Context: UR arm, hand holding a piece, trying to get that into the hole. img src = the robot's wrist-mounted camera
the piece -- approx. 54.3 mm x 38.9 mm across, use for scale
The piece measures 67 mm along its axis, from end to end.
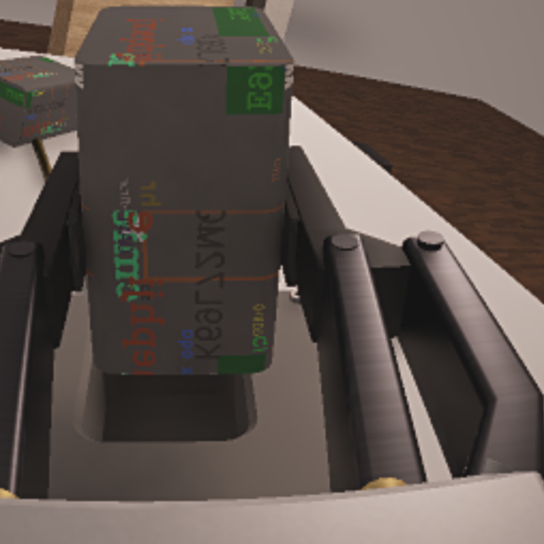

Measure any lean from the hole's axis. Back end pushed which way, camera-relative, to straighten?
Away from the camera.

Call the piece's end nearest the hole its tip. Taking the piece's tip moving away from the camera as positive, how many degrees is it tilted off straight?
2°

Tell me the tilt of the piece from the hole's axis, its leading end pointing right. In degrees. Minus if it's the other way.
-1

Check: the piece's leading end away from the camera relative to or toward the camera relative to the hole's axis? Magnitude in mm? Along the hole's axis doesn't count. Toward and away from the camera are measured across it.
Toward, 10 mm
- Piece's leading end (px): (181, 303)
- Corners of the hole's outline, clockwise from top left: (98, 308), (234, 306), (251, 434), (78, 436)
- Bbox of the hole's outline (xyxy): [78, 306, 251, 436]
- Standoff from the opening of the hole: 27 mm
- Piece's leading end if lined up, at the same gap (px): (162, 281)
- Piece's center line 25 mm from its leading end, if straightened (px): (179, 210)
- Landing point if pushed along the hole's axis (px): (184, 388)
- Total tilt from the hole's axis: 2°
